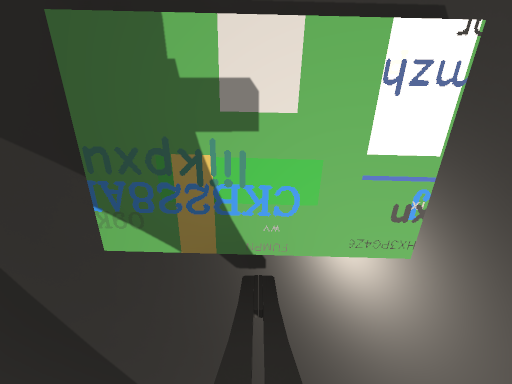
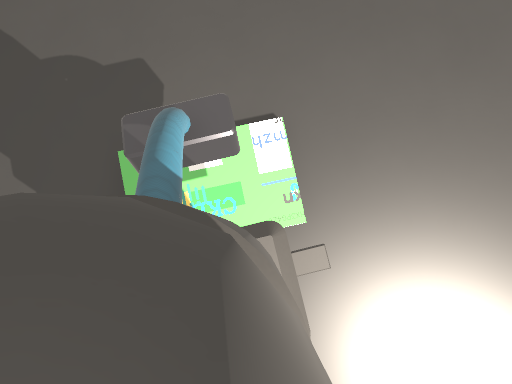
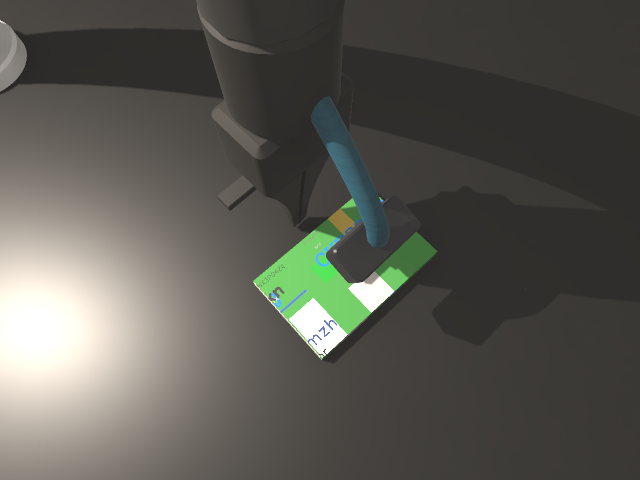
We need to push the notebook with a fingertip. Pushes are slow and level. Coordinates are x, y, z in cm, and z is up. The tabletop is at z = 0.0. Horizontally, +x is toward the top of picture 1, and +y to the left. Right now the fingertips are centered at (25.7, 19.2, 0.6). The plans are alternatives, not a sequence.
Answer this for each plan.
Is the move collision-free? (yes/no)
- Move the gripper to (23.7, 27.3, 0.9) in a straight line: yes
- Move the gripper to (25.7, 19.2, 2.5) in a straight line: yes
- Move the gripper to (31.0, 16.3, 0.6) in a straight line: no
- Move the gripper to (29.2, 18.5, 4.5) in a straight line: yes
